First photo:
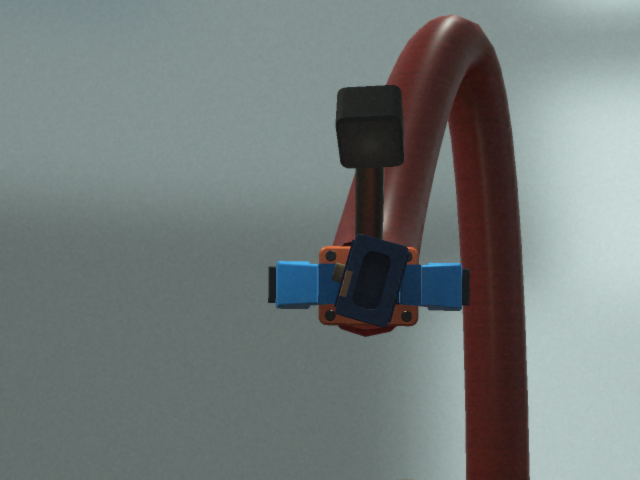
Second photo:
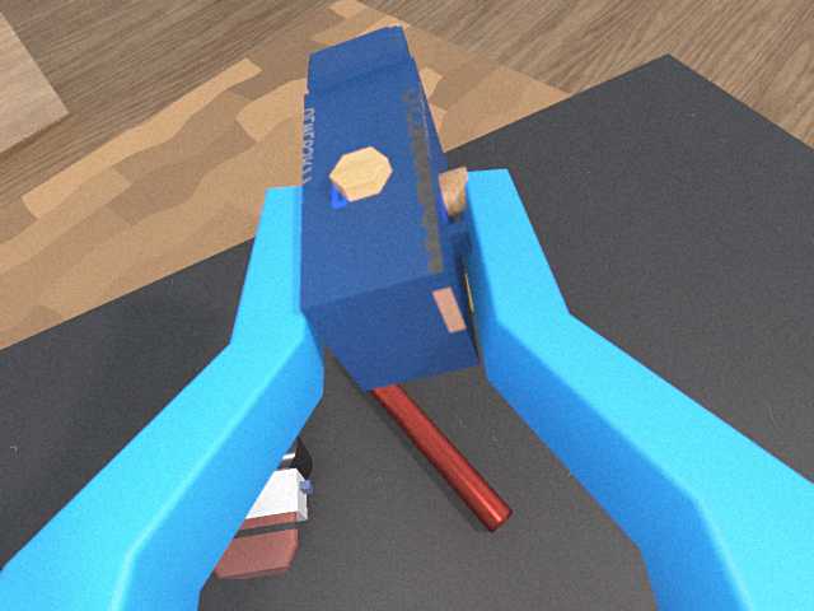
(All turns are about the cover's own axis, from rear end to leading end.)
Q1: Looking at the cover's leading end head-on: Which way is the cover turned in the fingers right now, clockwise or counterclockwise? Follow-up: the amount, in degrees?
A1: 15° clockwise
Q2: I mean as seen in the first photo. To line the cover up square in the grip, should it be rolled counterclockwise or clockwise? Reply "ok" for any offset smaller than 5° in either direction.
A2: Counterclockwise
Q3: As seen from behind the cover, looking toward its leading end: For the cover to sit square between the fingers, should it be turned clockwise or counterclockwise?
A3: Clockwise
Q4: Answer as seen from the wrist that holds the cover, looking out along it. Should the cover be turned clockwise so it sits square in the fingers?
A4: Yes
